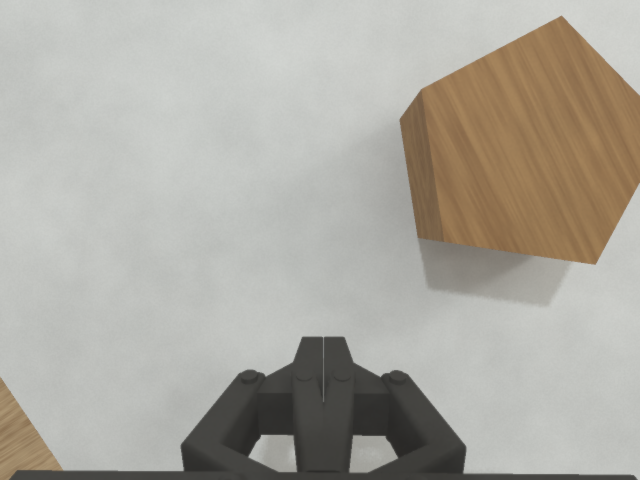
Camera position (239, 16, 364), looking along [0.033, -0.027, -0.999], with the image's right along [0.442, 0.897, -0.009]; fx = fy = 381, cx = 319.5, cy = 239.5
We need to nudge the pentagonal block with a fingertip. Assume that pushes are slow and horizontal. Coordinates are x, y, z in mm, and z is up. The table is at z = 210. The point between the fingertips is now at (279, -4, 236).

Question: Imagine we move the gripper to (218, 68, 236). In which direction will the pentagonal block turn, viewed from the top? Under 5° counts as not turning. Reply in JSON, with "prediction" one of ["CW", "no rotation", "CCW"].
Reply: {"prediction": "CW"}
